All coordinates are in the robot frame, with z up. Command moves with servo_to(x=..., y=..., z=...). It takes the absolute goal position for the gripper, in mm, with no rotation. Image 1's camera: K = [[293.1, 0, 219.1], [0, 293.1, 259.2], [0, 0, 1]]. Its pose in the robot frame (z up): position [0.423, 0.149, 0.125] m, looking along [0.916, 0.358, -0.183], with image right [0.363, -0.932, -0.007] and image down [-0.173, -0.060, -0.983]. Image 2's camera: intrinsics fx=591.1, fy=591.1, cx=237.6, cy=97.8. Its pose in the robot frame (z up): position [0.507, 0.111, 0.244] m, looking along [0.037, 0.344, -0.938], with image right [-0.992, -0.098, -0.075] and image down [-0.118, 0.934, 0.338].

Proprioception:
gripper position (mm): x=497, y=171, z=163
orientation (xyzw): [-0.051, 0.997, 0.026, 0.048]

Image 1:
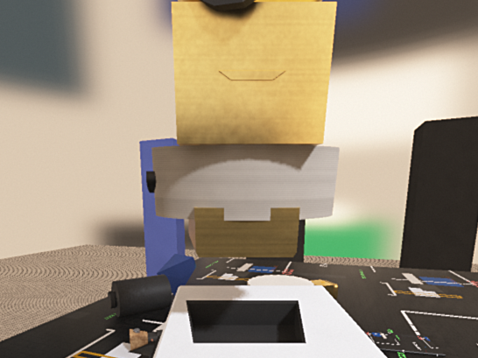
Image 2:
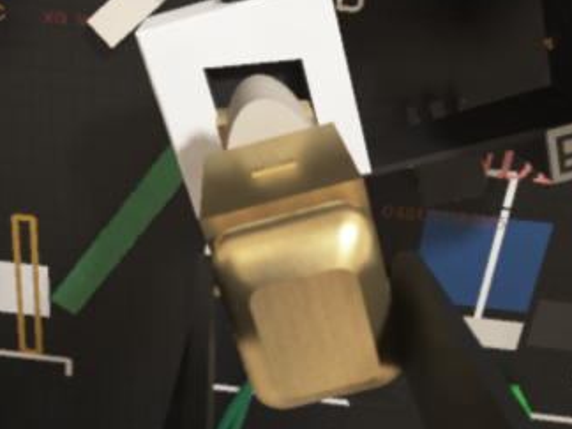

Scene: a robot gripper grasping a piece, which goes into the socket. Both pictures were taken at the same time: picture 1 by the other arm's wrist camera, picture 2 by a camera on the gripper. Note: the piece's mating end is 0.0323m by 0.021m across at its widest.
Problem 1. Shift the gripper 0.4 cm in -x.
servo_to(x=493, y=171, z=163)
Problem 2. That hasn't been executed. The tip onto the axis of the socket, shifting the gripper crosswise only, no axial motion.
servo_to(x=497, y=170, z=163)
